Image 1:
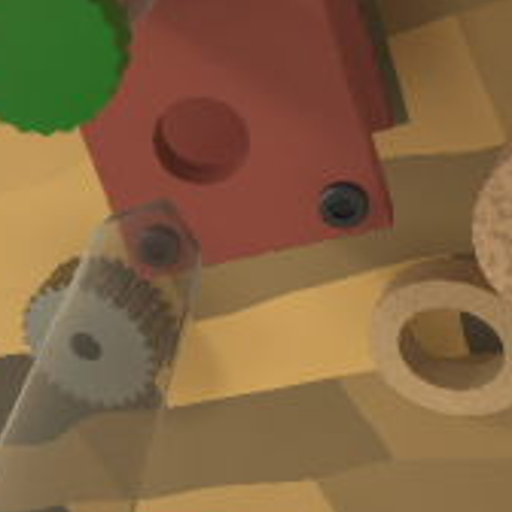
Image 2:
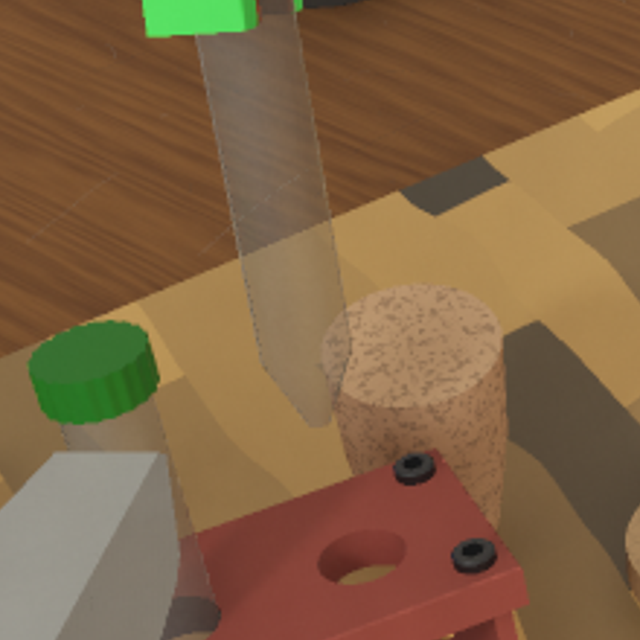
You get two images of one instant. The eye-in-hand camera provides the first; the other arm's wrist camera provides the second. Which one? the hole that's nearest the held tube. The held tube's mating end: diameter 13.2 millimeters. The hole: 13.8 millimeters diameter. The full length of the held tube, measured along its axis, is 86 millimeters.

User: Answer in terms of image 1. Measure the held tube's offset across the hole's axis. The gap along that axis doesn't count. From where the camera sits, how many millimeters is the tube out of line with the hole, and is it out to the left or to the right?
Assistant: 1 mm, to the left
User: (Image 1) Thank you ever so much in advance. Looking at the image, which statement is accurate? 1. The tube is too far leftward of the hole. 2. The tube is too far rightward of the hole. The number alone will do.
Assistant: 1
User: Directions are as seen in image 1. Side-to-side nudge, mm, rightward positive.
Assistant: 1 mm
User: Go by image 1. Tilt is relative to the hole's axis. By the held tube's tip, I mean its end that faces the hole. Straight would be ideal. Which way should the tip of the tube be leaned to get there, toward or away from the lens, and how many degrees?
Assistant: Away from the lens, 3.2°
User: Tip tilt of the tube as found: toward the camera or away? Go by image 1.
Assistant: As found, the tip is tilted 3.2° toward the camera.
